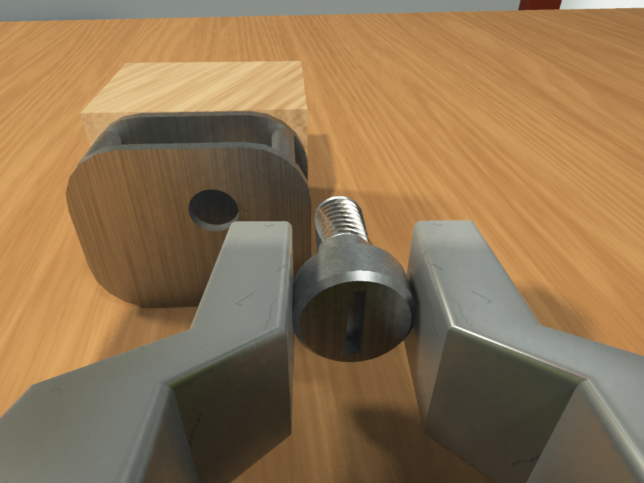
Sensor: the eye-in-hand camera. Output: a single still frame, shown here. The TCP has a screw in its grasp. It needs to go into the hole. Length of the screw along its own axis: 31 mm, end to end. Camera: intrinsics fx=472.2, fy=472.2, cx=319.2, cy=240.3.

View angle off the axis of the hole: 33°
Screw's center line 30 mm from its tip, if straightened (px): [357, 321]
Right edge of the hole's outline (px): [238, 211]
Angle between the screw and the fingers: 2°
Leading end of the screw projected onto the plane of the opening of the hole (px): [336, 207]
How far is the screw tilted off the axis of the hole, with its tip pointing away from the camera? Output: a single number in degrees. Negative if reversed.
+1
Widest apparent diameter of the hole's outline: 51 px
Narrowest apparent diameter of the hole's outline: 41 px
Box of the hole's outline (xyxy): [188, 189, 238, 231]
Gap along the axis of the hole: 3.0 mm
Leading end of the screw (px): [338, 215]
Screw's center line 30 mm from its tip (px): [354, 318]
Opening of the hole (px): [213, 211]
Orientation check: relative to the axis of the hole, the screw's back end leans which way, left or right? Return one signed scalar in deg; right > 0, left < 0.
-1
